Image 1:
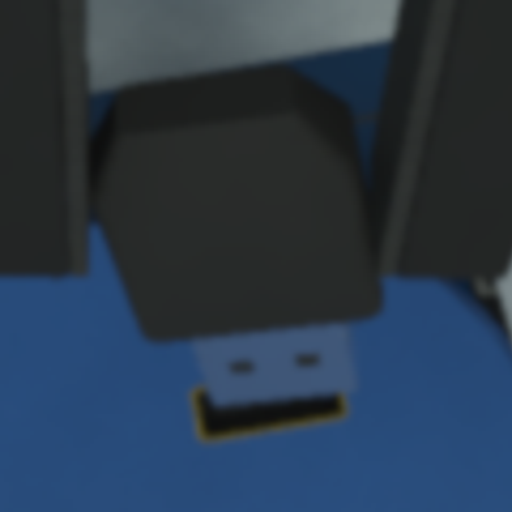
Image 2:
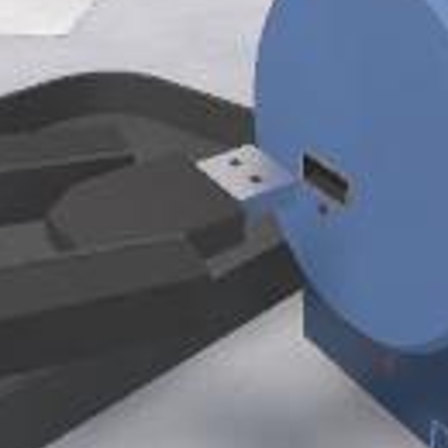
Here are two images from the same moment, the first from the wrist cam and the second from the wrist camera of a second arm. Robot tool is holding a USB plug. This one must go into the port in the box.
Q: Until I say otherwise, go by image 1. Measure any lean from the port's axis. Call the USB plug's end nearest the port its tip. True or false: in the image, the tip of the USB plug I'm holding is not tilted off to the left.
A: True
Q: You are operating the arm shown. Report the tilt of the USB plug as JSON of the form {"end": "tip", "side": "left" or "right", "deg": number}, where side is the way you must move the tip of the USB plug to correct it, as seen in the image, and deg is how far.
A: {"end": "tip", "side": "left", "deg": 6}
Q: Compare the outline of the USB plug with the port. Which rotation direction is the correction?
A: Counterclockwise
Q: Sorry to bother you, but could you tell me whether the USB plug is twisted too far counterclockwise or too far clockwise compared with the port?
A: Clockwise
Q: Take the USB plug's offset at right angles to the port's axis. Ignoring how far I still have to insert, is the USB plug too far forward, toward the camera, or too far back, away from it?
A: It's too far forward.
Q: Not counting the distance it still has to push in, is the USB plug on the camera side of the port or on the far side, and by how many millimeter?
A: On the camera side, 2.6 mm.
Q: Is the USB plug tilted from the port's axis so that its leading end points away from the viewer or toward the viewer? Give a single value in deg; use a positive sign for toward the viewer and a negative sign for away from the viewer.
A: 2
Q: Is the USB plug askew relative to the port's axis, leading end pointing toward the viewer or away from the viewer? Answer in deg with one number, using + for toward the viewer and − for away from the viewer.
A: 2
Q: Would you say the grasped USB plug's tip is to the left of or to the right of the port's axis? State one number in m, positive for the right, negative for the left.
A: 0.0015
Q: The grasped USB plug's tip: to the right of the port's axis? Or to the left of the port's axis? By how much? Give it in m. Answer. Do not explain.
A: Right, 0.0015 m
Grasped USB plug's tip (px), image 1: [284, 376]
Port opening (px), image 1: [268, 403]
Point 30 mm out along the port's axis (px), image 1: [249, 204]
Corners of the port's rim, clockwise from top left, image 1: [194, 391], [333, 367], [344, 414], [203, 439]
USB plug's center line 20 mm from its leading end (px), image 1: [244, 237]
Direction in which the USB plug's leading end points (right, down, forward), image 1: [0.22, 0.57, 0.79]
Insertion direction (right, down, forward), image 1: [0.11, 0.55, 0.83]
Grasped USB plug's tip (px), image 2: [273, 172]
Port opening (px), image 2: [324, 179]
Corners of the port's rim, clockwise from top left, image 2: [303, 152], [348, 180], [346, 208], [302, 178]
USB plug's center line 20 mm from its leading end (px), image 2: [165, 211]
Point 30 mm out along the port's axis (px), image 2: [155, 223]
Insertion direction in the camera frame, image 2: [0.88, -0.21, 0.43]
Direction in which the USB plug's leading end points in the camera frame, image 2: [0.82, -0.29, 0.49]
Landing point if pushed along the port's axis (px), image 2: [321, 161]
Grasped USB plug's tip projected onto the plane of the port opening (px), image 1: [288, 428]
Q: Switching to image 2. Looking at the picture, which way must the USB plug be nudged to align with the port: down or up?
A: Down
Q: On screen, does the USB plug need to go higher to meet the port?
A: No
